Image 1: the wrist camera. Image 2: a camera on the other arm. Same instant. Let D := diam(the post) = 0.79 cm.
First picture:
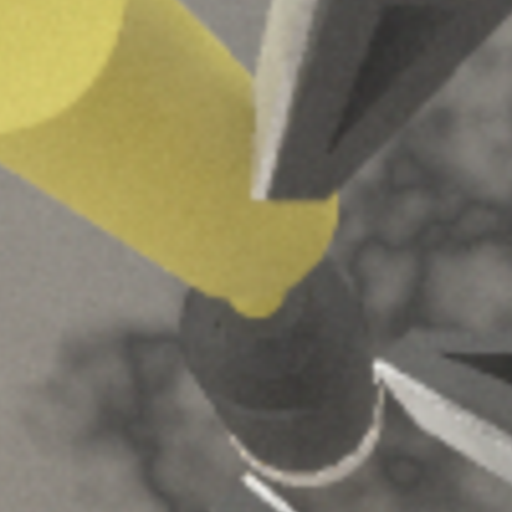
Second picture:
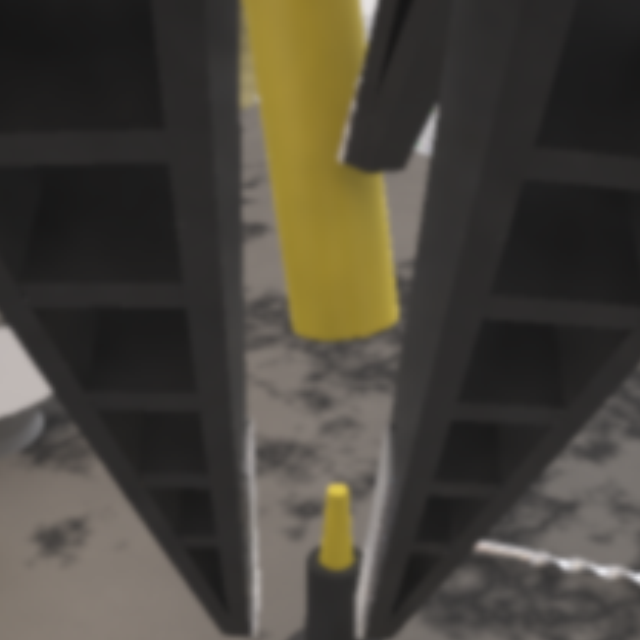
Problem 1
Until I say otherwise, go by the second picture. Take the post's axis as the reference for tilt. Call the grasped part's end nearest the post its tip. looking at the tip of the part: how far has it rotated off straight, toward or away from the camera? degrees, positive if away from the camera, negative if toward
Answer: -5.9°
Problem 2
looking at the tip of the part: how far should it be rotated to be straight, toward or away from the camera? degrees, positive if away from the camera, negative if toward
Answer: +5.9°
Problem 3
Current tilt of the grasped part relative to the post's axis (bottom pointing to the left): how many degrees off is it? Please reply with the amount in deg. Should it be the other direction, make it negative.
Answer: -7.9
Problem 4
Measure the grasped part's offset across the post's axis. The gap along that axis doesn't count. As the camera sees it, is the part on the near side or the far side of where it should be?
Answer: the near side
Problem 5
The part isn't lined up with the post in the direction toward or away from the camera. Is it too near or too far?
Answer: Too near
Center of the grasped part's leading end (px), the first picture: (246, 206)
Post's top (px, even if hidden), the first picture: (245, 260)
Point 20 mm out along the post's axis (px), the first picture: (217, 192)
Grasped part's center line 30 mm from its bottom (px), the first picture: (80, 71)
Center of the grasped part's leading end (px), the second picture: (345, 323)
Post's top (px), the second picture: (337, 489)
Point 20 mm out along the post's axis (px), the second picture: (340, 331)
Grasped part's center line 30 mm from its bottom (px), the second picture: (306, 32)
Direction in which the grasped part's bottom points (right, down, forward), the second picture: [0.12, 0.83, 0.54]
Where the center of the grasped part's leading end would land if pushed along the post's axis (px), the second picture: (342, 500)
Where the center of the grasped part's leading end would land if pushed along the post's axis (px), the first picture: (272, 279)
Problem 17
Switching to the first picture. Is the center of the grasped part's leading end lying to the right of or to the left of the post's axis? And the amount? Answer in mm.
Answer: Right, 2 mm
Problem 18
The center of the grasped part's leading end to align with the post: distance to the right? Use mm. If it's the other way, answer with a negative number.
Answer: -2
